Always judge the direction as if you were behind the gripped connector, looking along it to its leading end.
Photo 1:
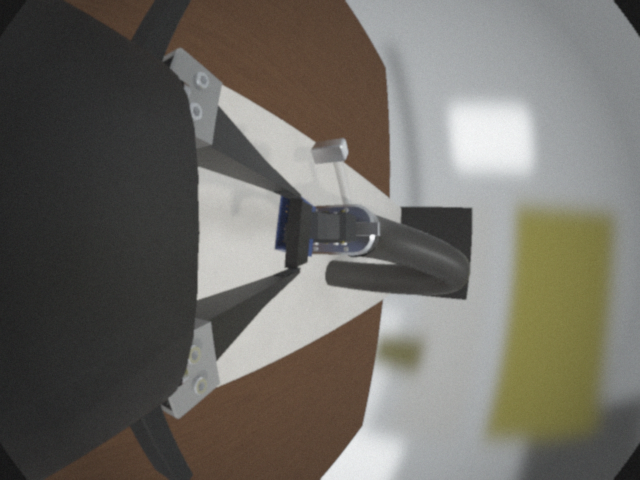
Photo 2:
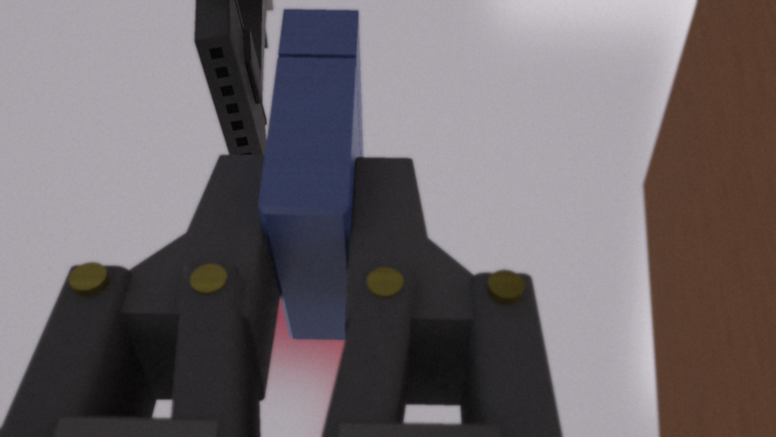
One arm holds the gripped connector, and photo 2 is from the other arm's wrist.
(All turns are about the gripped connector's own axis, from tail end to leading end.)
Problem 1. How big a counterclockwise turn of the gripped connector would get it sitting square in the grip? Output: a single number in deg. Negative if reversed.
5

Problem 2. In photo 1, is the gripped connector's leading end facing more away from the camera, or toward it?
away
